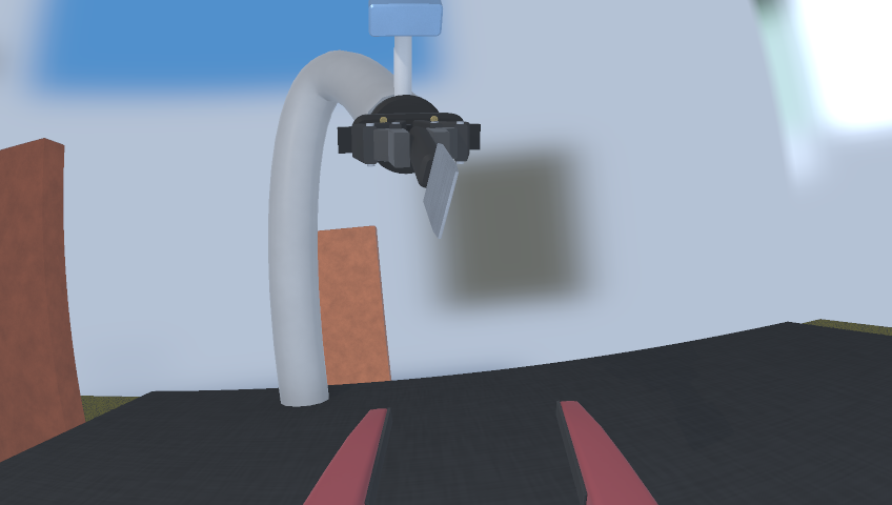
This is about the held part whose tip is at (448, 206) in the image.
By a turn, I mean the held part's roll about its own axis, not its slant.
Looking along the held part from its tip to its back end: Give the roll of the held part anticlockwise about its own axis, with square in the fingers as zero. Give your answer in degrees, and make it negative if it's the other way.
-13
